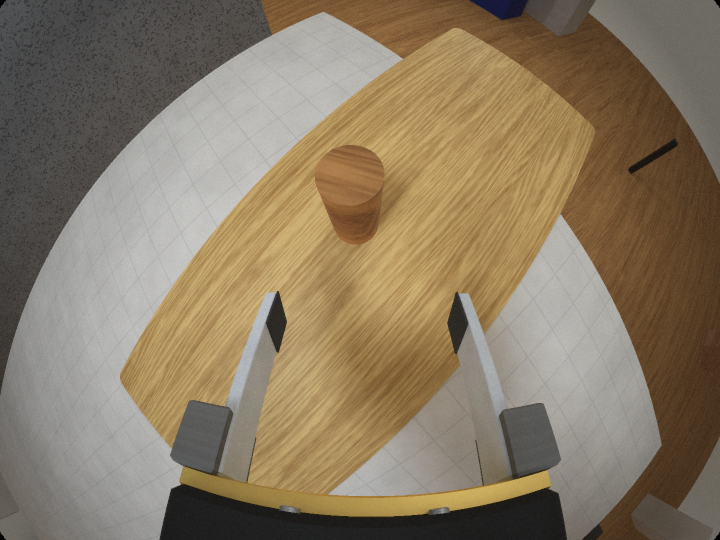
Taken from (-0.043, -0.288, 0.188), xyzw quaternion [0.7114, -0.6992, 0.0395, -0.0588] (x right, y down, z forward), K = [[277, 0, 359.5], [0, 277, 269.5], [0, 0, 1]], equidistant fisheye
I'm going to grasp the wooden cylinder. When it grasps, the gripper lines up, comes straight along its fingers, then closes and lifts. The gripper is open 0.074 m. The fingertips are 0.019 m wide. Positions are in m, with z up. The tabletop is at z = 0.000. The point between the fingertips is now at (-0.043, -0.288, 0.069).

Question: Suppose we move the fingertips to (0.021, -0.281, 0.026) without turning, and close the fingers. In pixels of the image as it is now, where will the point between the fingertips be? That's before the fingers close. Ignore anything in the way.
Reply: (357, 203)

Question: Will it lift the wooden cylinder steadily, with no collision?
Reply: Yes.

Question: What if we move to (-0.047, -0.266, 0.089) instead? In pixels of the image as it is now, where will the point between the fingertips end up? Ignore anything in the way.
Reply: (306, 316)

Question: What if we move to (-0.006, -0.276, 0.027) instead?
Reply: (348, 244)
